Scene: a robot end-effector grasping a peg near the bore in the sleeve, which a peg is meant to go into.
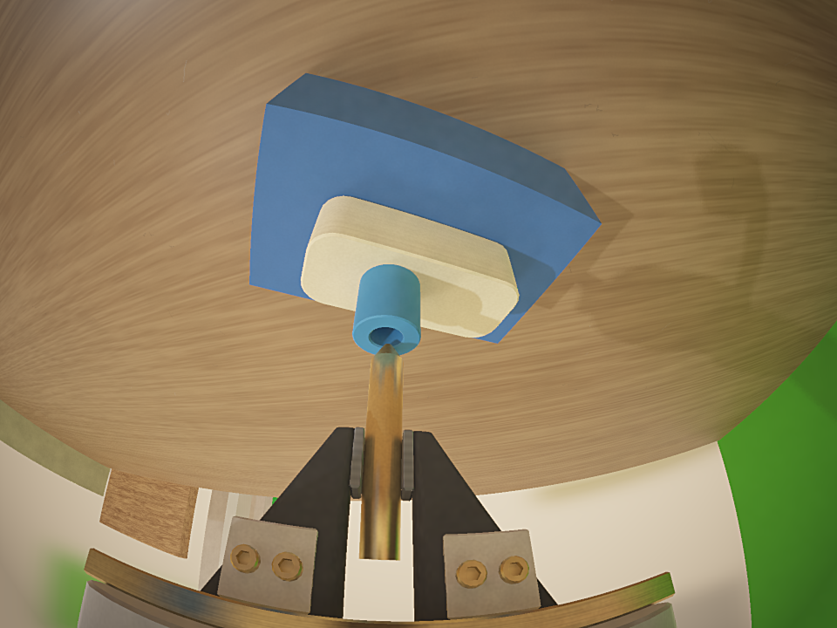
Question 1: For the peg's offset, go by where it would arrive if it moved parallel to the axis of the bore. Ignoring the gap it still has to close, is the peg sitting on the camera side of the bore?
No
